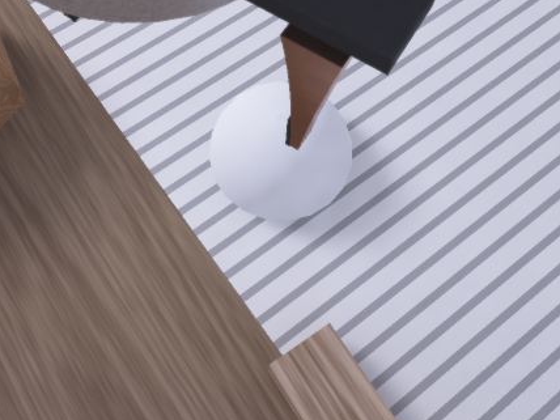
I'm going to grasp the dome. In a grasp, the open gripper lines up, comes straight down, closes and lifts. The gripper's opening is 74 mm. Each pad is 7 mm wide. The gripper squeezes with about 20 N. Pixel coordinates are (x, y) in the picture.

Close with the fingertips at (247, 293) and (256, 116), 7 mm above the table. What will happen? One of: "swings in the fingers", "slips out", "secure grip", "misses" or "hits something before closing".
hits something before closing
